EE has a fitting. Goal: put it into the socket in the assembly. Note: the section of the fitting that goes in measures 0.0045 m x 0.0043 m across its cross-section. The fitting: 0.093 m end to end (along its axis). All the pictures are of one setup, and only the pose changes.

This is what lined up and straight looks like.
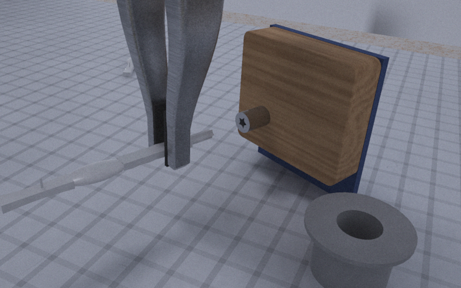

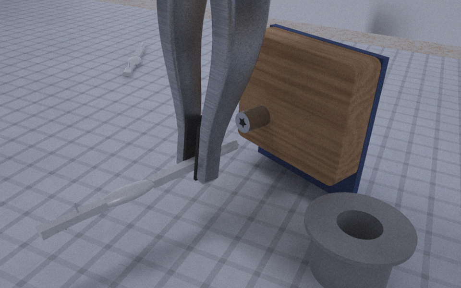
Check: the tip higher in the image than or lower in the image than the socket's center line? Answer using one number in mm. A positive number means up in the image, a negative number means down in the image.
-8.9
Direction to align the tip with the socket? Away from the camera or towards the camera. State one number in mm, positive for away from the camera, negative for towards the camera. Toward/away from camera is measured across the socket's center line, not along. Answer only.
4.1
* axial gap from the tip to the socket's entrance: 11.0 mm

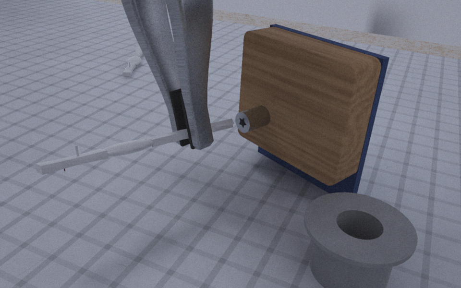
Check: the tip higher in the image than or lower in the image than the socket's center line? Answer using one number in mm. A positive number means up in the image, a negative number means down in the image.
1.6
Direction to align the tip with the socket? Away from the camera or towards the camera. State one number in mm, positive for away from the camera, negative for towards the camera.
-2.6
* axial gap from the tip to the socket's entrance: 4.4 mm

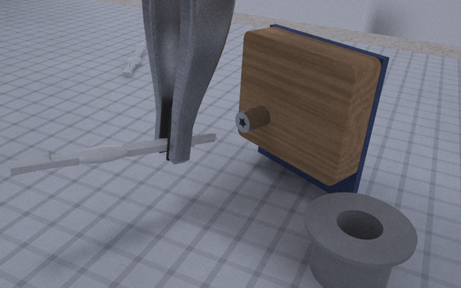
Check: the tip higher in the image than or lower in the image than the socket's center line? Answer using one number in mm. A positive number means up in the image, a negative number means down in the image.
-2.3
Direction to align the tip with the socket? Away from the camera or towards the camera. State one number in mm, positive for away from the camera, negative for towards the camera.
-9.9
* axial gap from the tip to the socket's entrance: 11.9 mm
